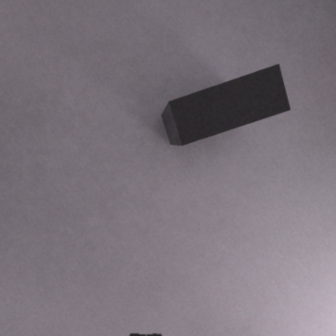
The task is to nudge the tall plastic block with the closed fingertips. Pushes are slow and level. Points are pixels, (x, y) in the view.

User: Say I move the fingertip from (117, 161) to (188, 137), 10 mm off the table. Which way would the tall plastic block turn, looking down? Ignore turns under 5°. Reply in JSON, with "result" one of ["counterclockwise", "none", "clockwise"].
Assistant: {"result": "counterclockwise"}
